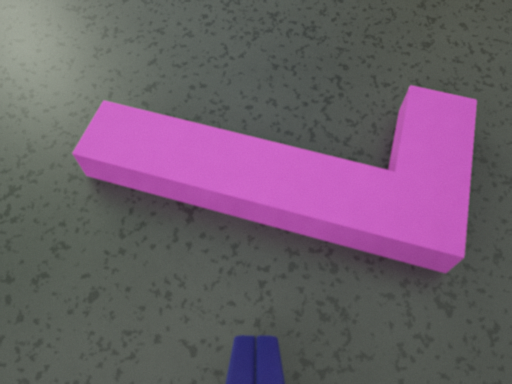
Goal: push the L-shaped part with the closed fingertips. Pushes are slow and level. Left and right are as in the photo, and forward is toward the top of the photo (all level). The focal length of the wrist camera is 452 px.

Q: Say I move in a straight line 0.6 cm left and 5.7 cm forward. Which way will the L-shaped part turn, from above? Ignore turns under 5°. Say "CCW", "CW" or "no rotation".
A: CW

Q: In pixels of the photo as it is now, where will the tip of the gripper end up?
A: (236, 161)

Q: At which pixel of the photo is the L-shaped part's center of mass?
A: (305, 173)
